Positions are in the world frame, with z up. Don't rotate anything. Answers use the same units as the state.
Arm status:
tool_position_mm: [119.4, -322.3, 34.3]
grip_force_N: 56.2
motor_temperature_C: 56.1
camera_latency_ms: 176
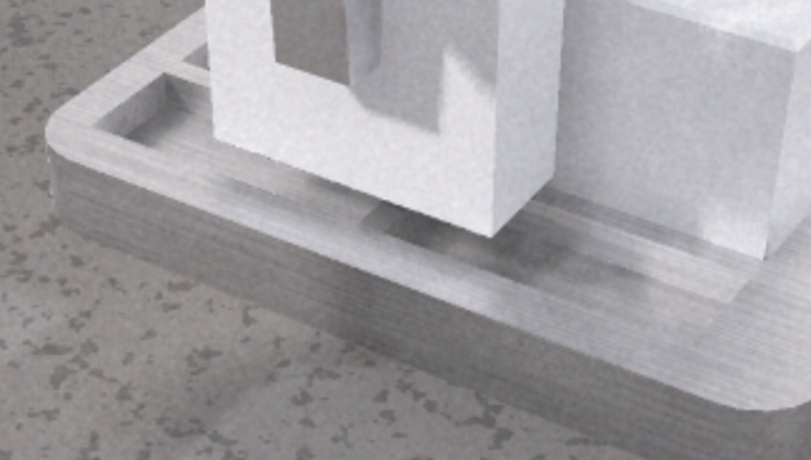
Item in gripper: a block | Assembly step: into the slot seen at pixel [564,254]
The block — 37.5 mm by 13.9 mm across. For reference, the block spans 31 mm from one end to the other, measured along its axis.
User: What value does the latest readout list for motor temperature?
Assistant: 56.1 C
